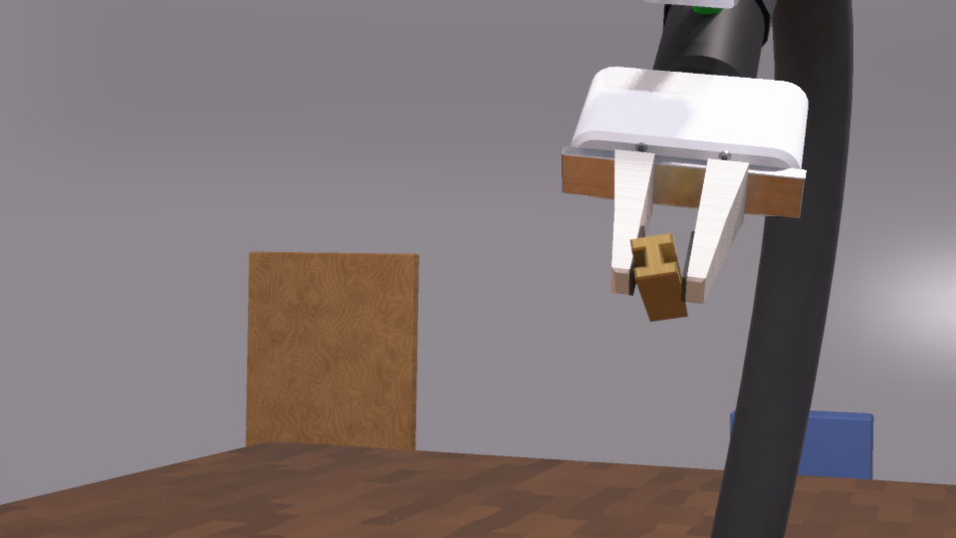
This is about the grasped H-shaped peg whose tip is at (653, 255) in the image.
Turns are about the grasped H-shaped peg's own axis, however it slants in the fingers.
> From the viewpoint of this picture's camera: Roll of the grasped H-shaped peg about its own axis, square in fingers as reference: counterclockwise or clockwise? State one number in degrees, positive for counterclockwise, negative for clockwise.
+16
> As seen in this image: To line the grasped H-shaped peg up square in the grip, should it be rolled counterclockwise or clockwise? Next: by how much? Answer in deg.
clockwise, 16°
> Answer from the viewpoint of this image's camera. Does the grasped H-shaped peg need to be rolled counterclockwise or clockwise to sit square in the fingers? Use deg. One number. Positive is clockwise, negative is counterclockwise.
+16
